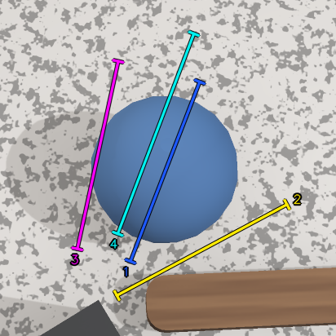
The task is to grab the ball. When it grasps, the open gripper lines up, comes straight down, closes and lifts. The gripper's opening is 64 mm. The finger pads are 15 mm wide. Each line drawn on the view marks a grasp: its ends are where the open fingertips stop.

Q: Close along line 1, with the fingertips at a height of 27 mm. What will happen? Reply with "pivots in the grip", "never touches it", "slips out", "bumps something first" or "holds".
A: holds
